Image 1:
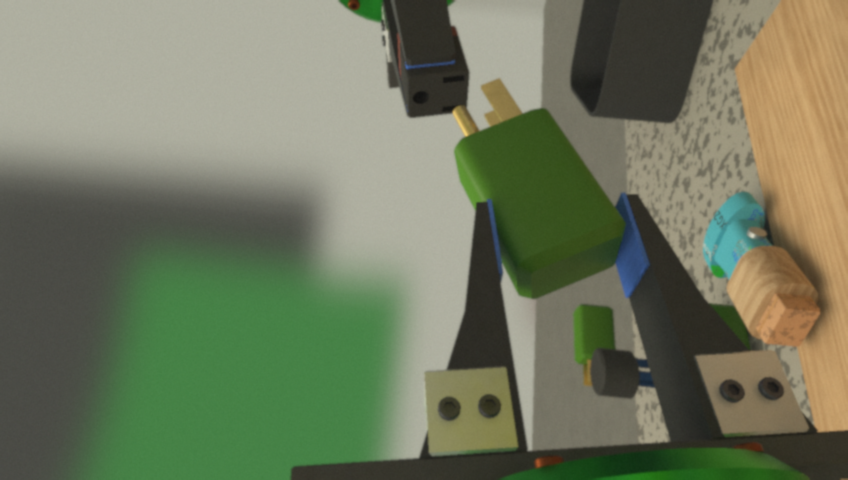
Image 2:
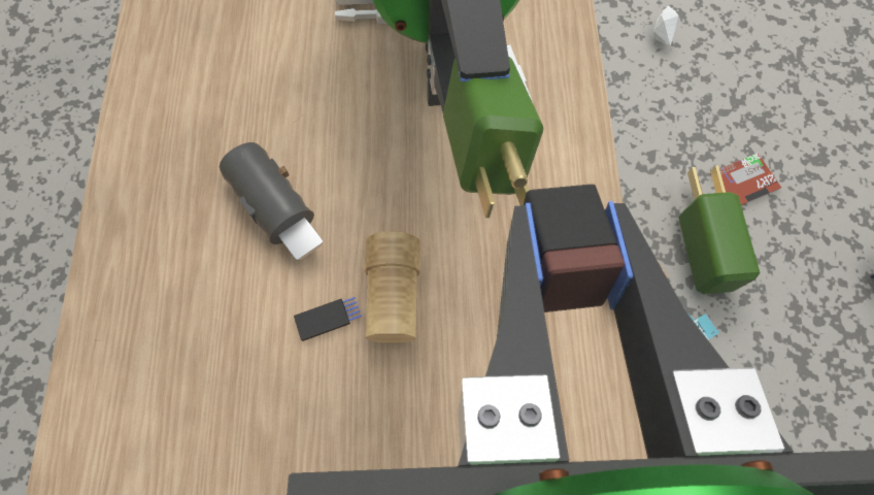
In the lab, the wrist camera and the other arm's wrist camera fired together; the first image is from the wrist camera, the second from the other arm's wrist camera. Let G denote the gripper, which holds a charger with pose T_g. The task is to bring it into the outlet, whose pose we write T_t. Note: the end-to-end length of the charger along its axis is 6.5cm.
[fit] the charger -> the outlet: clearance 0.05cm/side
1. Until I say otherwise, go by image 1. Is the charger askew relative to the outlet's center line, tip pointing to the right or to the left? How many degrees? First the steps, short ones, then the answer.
Tip at [476, 103]
50 mm back along its center line: [548, 224]
If it were straight, that would be at [514, 231]
The difference has a component of 35.0 px to the right
At about 3.79 px/mm, that's 35.0 / 3.79 = 9.2 mm
Its rear end leans asin(9.2 / 50) = 11° that way, so its tip points to the left
So: left, 11°
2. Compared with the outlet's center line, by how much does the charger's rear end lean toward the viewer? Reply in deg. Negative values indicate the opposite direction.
-3
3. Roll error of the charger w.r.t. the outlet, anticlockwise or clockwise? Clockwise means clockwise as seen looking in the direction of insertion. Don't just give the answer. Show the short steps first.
Across its tip, its midline runs from [452, 113] to [500, 93]
Matched to the outlet, that would run from [452, 109] to [500, 97]
So it's rolled about 10° anticlockwise
So: anticlockwise
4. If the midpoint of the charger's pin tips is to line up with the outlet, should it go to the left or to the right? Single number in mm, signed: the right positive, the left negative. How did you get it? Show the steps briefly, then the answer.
Tip at [476, 103], outlet at [438, 95]
Gap along the axis ≈ 13.0 mm
Pushed straight in, it lands at [468, 76]
Its miss has a component of 34.1 px to the right
Scale that way ≈ 3.03 px/mm
Offset = 34.1 / 3.03 = 11.3 mm
So: -11.3
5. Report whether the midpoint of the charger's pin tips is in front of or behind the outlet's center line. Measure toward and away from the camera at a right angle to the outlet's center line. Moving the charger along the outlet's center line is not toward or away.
in front
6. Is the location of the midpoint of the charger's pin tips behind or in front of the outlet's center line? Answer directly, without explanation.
in front
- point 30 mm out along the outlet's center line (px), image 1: [454, 161]
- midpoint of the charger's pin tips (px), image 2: [514, 198]
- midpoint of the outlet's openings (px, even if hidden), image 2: [554, 210]
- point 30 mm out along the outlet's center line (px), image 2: [529, 131]
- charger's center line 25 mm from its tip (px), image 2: [497, 149]
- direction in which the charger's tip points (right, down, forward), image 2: [0.13, 0.70, -0.70]
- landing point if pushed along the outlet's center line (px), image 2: [524, 234]
